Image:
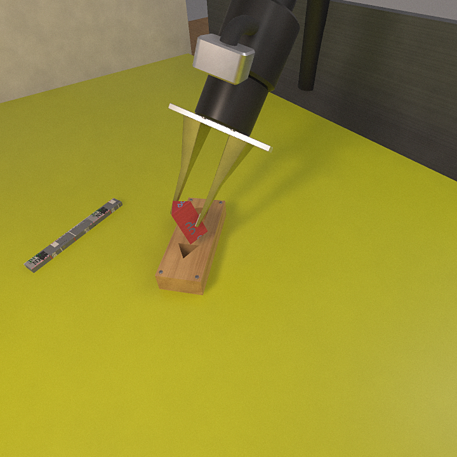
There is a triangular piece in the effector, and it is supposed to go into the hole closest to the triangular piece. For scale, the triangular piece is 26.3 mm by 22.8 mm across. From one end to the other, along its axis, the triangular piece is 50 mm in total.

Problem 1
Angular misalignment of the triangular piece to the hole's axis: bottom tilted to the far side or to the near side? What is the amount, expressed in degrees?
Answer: 5.6° to the near side

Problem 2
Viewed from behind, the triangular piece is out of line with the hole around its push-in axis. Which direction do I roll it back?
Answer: Counterclockwise

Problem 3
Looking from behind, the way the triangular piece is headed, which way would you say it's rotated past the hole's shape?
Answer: Clockwise.

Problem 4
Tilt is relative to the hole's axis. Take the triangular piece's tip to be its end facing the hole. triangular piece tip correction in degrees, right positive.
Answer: -17.3

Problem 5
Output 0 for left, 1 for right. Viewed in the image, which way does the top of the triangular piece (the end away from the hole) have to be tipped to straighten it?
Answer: 1

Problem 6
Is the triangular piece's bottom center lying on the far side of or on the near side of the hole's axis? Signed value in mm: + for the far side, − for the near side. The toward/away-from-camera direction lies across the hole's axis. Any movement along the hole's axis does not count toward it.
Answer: 7

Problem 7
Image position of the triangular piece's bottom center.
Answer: (196, 235)

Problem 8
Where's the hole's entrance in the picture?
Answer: (186, 248)

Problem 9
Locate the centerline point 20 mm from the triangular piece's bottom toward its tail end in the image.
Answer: (189, 224)

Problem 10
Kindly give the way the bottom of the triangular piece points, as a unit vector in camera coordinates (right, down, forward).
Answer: [0.36, 0.68, 0.64]

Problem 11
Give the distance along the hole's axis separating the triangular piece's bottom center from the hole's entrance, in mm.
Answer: 13

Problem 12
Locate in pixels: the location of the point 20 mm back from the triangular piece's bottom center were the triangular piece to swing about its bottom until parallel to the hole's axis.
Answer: (194, 223)

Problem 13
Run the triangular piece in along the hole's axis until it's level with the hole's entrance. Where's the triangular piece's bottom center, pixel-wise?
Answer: (197, 242)

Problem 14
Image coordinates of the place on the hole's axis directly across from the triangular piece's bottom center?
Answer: (185, 241)
